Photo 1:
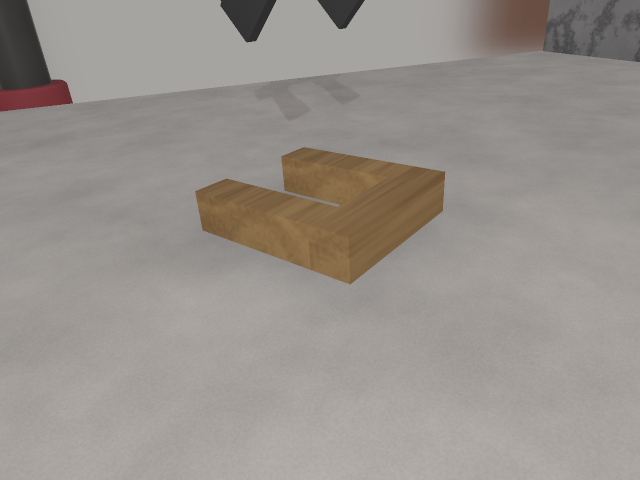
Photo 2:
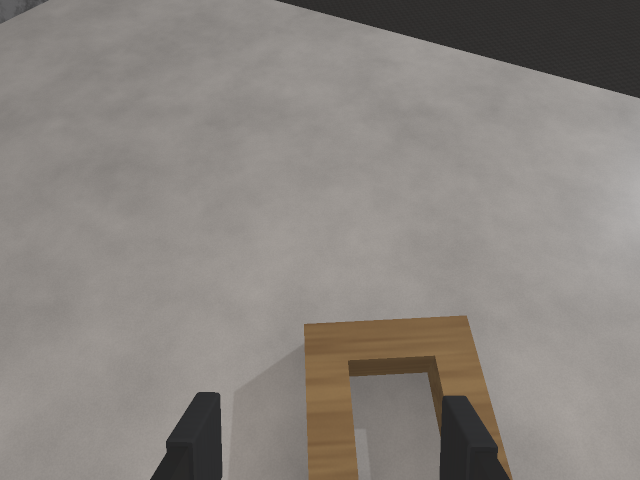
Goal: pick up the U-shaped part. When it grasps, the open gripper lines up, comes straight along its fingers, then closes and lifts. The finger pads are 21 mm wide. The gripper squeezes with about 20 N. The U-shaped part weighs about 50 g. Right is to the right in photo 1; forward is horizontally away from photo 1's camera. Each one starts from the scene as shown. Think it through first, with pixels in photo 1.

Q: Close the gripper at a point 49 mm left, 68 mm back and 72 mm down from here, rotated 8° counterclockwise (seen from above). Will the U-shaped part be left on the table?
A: Open fingertips: [149, 250] and [251, 197]
Their height above the table: 16 mm
Way in: a finger hits the U-shaped part at [227, 179].
Answer: Yes

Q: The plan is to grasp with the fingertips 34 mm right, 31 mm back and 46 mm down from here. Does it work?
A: Open fingertips: [352, 140] and [425, 112]
Their height above the table: 42 mm
Way in: clear.
Between the pads: nothing. They close 21 mm short of it.
Answer: No.

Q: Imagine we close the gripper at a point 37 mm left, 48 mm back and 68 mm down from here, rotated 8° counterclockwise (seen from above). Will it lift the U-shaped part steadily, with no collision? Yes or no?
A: Open fingertips: [189, 216] and [278, 173]
Their height above the table: 20 mm
Way in: clear.
The fingers overlap it by 11 mm from their tips.
Width at the pads: 19 mm
Once gripped, the pads press on it head-on.
Weight: about 50 g
Center of mass: [332, 204]
The pads can hold that.
Answer: Yes
